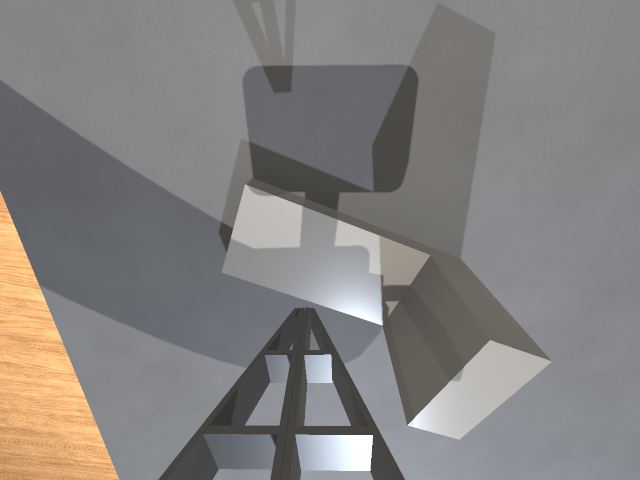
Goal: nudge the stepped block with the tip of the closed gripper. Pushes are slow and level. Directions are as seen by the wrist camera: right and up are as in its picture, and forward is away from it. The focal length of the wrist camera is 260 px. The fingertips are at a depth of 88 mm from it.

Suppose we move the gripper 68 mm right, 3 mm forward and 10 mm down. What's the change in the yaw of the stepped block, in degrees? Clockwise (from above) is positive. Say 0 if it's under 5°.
7

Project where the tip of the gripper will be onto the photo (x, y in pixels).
[499, 344]

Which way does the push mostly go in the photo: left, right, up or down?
right

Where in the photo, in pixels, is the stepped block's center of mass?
[385, 296]
